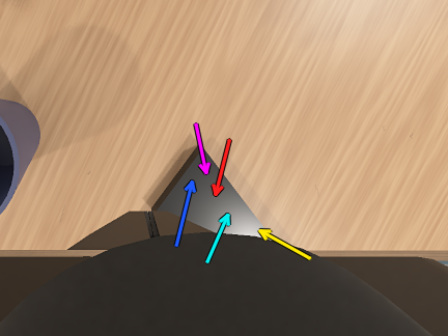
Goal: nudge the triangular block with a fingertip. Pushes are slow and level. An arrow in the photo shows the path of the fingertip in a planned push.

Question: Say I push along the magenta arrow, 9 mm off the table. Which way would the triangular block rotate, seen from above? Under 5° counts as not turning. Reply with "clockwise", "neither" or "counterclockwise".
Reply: neither
